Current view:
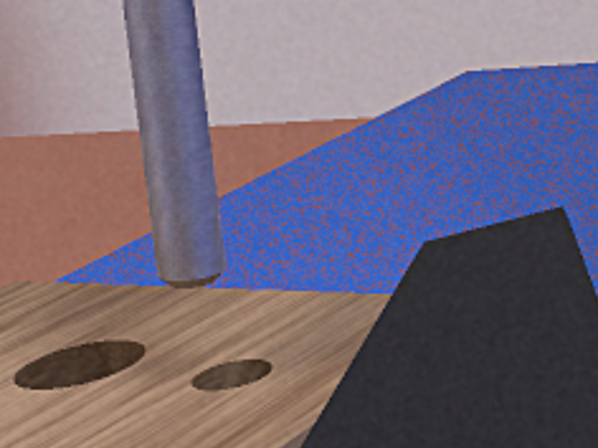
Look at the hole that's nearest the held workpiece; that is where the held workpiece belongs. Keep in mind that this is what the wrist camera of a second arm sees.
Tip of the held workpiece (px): [193, 281]
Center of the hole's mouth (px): [232, 374]
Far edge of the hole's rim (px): [229, 362]
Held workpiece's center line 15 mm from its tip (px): [173, 126]
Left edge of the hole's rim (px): [191, 383]
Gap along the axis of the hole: 10 mm
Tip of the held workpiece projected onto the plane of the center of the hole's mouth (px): [213, 385]
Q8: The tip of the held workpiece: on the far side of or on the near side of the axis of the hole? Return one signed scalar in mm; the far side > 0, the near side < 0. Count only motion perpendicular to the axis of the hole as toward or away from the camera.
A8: -2
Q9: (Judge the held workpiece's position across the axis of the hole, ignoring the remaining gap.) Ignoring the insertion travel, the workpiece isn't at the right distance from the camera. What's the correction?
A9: Move it farther from the camera.
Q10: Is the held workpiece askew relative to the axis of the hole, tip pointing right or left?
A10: Left
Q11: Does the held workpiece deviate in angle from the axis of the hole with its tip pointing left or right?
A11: Left
